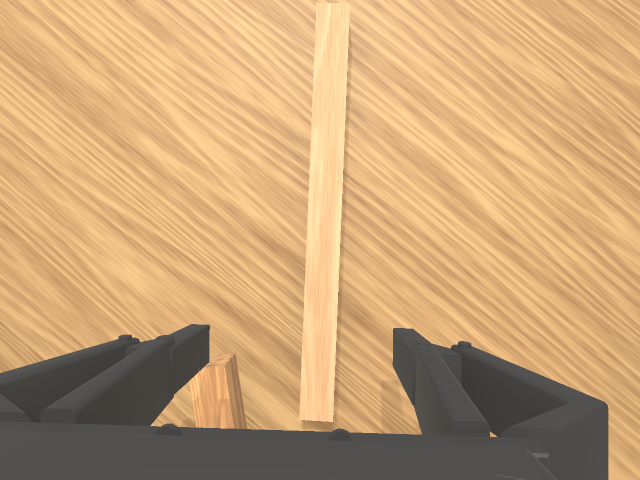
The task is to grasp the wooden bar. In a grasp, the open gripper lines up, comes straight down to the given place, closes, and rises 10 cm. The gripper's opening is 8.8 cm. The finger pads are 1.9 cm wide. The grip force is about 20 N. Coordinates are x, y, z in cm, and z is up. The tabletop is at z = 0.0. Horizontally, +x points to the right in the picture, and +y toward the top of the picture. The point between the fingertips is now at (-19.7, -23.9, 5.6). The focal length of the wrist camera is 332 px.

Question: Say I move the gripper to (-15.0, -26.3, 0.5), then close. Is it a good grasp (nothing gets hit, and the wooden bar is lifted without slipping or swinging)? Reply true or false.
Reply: false

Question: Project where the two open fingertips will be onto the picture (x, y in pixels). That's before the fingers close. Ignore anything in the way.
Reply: (313, 359) and (455, 363)

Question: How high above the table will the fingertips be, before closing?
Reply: 0.5 cm

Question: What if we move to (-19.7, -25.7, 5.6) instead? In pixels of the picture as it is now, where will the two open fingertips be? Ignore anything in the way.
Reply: (209, 382) and (392, 387)

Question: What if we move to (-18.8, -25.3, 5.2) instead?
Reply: (230, 369) and (411, 374)

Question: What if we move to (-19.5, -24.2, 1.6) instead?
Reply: (237, 329) and (384, 331)

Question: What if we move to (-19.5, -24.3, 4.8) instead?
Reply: (218, 347) and (394, 351)

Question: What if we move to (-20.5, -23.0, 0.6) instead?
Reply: (227, 306) and (366, 308)
